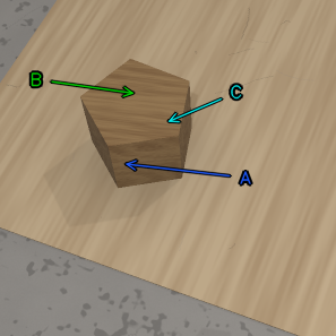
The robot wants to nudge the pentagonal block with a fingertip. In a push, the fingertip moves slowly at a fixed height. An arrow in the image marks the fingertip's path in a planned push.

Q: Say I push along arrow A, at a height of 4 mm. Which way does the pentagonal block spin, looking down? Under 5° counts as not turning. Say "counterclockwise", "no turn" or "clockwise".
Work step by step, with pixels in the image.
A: The push goes from (229, 175) to (126, 164).
In the image, it goes mostly left.
The center of mass is at (141, 125). Projected to the push's height, it's at (143, 142).
The push's line passes below the center of mass.
Pushing left, below the center of mass, turns it clockwise.
Answer: clockwise
